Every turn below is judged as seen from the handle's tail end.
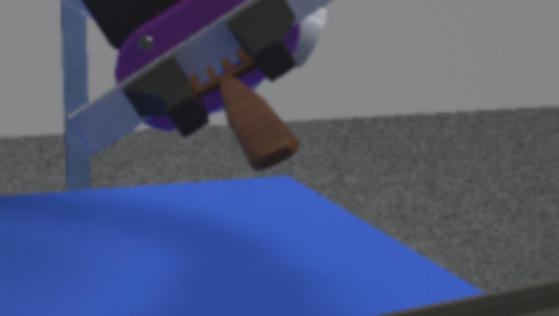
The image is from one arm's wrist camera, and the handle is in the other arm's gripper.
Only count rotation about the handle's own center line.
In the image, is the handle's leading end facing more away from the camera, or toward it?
toward
